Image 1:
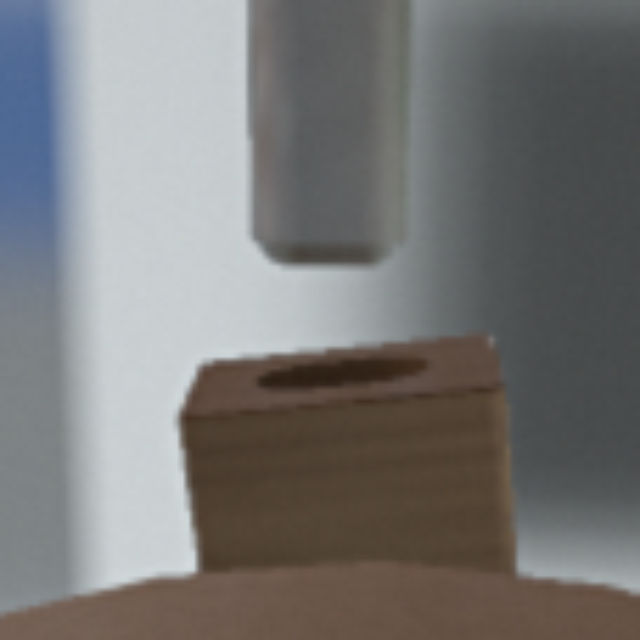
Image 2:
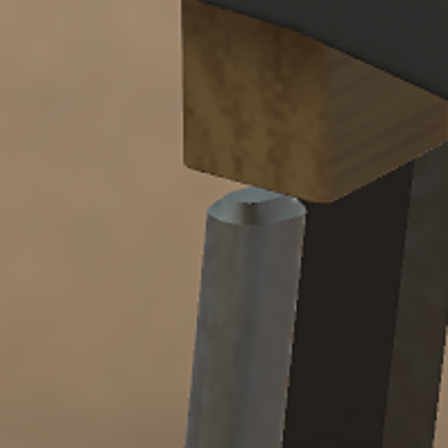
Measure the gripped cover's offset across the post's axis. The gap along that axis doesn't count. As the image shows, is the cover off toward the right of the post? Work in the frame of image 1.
Yes
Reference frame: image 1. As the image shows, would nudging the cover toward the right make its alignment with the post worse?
Yes
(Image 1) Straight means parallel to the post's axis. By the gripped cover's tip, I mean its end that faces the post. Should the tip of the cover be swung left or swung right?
It should be swung right.
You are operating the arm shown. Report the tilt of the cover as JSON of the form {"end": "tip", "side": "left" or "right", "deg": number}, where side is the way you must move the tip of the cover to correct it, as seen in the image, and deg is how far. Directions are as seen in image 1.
{"end": "tip", "side": "right", "deg": 6.6}
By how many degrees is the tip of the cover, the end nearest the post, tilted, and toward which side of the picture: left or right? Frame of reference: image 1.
6.6° to the left
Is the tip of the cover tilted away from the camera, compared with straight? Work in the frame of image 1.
No
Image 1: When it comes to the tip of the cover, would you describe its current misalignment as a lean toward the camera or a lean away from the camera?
Toward
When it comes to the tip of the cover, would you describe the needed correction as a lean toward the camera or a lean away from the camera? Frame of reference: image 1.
Away
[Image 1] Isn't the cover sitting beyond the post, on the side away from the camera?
No
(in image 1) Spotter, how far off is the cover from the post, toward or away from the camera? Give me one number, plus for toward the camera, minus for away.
+8.2 mm
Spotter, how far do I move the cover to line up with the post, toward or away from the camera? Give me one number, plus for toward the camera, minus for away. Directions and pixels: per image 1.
-8.2 mm
